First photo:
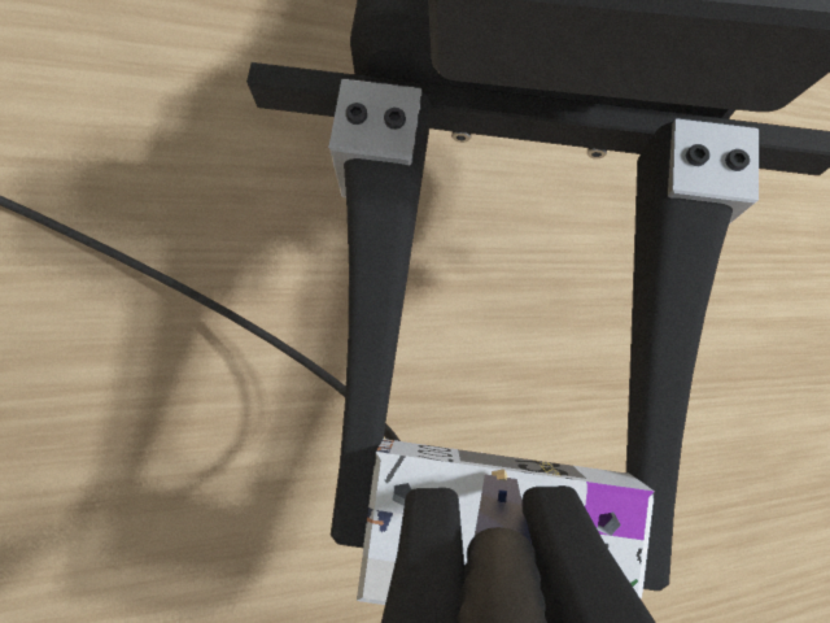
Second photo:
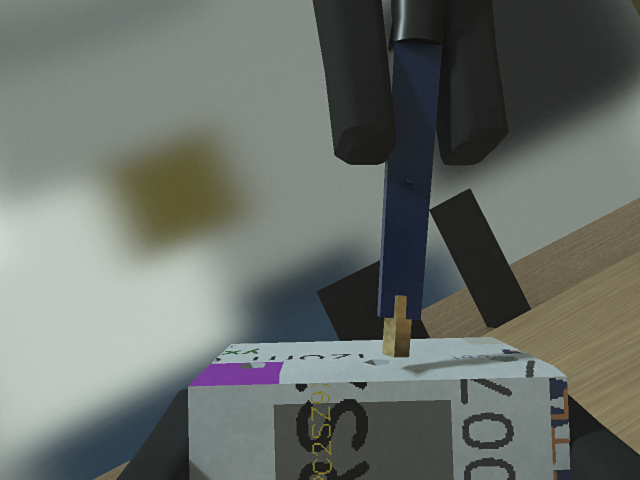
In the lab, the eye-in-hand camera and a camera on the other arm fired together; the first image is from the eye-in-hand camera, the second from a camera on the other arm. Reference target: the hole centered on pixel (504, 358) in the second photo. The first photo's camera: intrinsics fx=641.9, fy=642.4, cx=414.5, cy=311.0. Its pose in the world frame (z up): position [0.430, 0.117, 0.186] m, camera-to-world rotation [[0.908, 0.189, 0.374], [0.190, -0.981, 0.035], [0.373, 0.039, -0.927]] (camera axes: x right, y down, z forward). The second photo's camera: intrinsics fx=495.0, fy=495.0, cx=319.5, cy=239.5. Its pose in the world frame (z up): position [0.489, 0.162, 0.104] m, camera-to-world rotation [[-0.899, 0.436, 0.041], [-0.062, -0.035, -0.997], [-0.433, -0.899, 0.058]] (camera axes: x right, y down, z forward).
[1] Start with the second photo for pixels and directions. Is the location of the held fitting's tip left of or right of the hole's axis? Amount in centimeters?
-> left, 1.43 cm
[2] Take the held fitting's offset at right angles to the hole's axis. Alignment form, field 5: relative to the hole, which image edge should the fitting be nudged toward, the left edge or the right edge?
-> Right edge
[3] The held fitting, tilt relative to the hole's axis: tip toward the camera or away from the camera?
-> toward
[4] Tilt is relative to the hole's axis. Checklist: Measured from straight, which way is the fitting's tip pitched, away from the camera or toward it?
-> The tip is pitched 2° toward the camera.
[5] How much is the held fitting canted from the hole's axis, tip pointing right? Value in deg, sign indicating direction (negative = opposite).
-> -5
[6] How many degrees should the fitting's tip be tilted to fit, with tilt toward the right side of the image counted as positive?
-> 5°
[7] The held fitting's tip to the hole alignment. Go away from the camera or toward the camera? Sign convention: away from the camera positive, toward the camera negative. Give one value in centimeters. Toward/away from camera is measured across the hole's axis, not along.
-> 0.93
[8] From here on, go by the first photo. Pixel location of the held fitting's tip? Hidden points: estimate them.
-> [499, 478]
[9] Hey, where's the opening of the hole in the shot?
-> [402, 494]
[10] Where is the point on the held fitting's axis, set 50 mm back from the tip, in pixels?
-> [501, 587]
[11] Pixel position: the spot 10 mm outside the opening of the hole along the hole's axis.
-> [399, 509]
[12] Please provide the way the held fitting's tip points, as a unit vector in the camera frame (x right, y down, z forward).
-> [0.13, 0.05, 0.99]
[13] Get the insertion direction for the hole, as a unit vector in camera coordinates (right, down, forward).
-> [0.03, 0.04, 1.00]
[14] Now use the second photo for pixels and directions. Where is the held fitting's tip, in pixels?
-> [396, 355]
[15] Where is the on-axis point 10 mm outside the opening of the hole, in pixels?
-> [501, 288]
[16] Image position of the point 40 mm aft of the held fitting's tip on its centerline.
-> [415, 57]
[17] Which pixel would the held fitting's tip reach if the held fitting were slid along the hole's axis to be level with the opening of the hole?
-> [396, 370]
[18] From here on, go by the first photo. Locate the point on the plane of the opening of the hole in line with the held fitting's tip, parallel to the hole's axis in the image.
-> [498, 476]
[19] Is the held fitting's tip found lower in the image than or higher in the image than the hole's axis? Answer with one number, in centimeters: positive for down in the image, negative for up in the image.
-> -0.32
